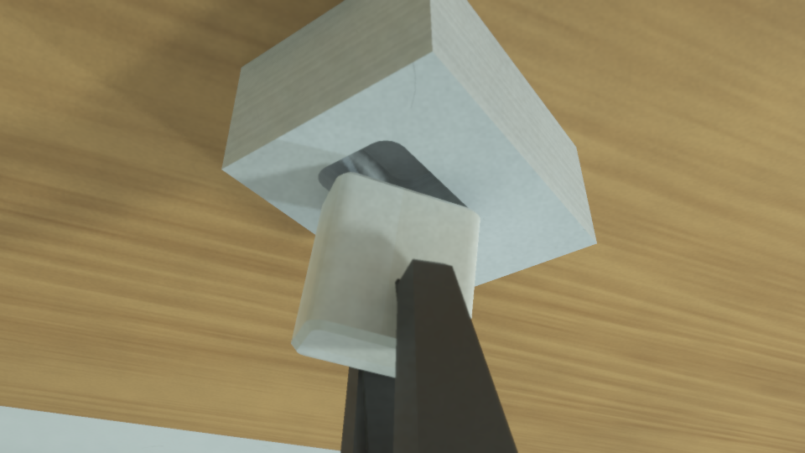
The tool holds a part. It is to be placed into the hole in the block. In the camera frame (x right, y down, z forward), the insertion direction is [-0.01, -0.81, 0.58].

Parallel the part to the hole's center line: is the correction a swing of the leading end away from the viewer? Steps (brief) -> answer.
If it were straight, the part would be seen about 53° from end-on
It's seen about 59° from end-on
Its back end leans 59 - 53 = 6° away from the viewer, so its leading end points toward the viewer
Final answer: Yes

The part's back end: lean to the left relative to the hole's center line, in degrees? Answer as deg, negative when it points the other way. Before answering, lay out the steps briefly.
Leading end at (400, 208)
20 mm back along its center line: (377, 353)
If it were straight, that would be at (401, 348)
The difference has a component of 24.5 px to the left
At about 8.7 px/mm, that's 24.5 / 8.7 = 2.8 mm
Its back end leans asin(2.8 / 20) = 8° that way, so its leading end points to the right
Final answer: +8

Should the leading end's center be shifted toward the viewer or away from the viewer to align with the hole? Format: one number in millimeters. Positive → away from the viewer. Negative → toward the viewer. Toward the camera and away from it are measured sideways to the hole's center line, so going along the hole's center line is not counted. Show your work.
Leading end at (400, 208), hole at (397, 197)
Gap along the axis ≈ 1.6 mm
Pushed straight in, it lands at (400, 198)
Its miss has a component of 1.1 px away from the viewer
Scale that way ≈ 4.68 px/mm
Offset = 1.1 / 4.68 = 0.2 mm
Final answer: -0.2

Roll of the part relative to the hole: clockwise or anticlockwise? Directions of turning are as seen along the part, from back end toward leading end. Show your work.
Across its leading end, its midline runs from (336, 189) to (461, 227)
Matched to the hole, that would run from (358, 173) to (437, 239)
So it's rolled about 34° anticlockwise
Final answer: Anticlockwise

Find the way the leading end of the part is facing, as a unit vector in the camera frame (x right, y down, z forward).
[0.13, -0.86, 0.50]
